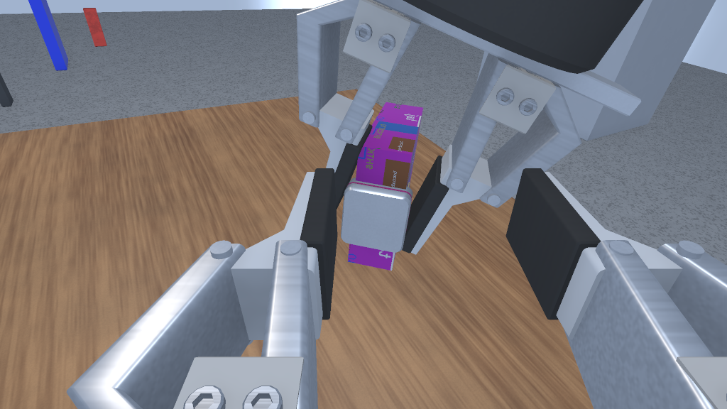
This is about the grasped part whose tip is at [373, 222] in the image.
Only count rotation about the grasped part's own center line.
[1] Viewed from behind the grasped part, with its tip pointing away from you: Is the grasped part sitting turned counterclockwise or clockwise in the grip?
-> clockwise
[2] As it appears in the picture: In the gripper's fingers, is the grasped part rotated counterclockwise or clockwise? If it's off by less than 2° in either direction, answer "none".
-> counterclockwise
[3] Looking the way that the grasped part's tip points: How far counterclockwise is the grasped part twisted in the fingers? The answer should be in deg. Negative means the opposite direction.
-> -16
